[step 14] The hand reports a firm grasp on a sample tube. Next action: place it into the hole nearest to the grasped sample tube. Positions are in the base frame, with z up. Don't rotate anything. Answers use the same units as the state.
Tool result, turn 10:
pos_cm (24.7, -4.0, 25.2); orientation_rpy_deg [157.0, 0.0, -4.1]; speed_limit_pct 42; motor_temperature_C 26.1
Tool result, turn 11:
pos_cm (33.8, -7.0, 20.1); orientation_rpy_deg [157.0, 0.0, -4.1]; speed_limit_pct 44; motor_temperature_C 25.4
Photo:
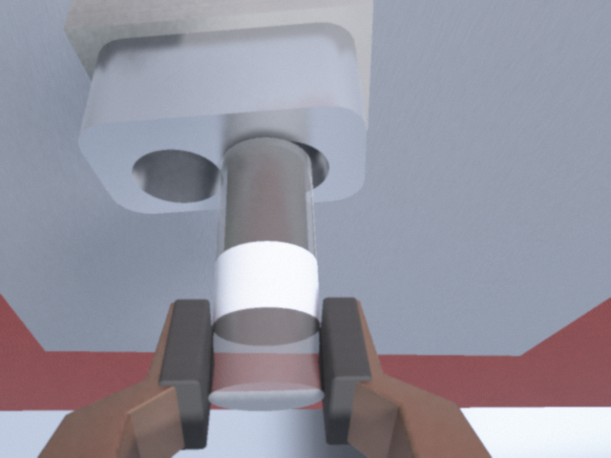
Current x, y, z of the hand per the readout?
(33.8, -7.0, 20.1)
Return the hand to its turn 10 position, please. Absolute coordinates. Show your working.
Now at (33.8, -7.0, 20.1)
Move by (-9.1, 3.0, 5.1)
x: 33.8 - 9.1 = 24.7
y: -7.0 + 3.0 = -4.0
z: 20.1 + 5.1 = 25.2
Answer: (24.7, -4.0, 25.2)
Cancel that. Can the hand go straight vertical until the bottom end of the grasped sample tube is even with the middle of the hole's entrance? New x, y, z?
(33.8, -7.0, 20.1)
